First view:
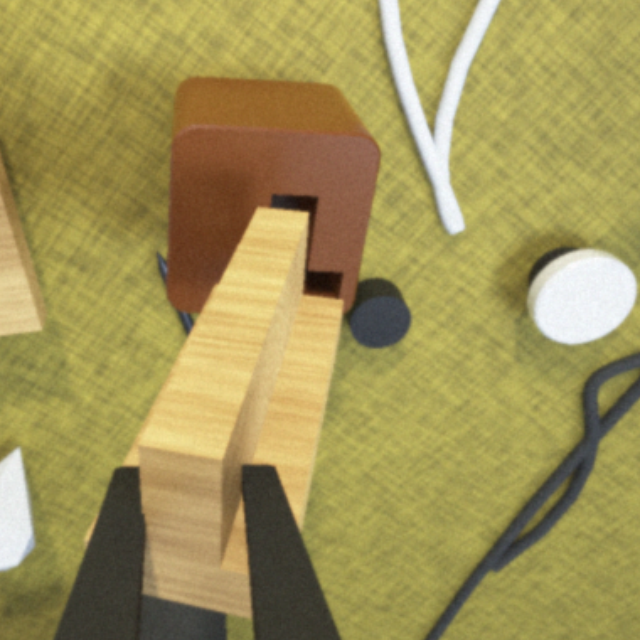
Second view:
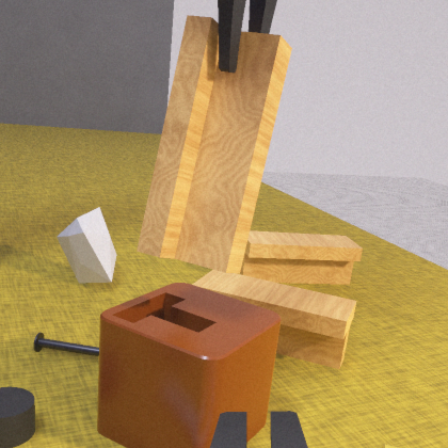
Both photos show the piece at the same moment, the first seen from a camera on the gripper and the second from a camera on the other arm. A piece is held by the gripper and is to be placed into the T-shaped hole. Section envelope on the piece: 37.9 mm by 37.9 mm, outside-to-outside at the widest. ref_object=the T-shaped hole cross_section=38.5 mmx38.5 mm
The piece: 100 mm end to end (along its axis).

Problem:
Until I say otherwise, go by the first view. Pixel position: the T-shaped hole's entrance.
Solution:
[288, 250]

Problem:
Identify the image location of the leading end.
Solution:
[279, 270]

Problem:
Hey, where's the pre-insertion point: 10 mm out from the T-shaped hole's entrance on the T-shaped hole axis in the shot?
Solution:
[291, 265]

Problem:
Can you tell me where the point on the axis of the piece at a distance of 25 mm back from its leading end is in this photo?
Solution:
[263, 314]

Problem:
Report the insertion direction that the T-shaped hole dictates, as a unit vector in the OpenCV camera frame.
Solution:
[-0.02, -0.52, 0.86]

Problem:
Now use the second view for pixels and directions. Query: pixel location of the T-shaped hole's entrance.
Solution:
[173, 314]

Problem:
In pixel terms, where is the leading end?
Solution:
[195, 263]

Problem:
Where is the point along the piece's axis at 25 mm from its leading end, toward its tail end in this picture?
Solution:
[208, 208]

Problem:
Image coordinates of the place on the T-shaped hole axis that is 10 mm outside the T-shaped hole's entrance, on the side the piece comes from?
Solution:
[174, 294]

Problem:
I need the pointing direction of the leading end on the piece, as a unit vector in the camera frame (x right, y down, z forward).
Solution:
[-0.23, 0.97, 0.10]

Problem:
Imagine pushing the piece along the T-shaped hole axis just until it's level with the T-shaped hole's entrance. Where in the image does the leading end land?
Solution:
[191, 314]

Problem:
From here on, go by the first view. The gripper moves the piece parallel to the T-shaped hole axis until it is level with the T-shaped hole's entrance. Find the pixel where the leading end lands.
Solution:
[271, 233]

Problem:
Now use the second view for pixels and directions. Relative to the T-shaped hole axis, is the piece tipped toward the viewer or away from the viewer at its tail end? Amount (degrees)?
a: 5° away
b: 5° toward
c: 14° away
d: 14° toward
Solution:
c

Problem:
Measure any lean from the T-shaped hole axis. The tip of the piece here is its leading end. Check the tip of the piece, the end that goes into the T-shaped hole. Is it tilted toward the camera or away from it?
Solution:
Toward the camera

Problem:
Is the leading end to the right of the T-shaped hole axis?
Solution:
Yes

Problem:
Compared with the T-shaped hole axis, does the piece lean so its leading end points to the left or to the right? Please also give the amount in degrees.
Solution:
Left, 8°

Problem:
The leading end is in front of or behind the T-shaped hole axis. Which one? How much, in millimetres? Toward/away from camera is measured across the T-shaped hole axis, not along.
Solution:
Behind, 2 mm

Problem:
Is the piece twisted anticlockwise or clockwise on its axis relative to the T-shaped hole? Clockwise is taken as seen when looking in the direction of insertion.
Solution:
Anticlockwise

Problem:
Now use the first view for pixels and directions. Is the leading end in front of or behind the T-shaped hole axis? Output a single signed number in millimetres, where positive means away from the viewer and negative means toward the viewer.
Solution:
-8
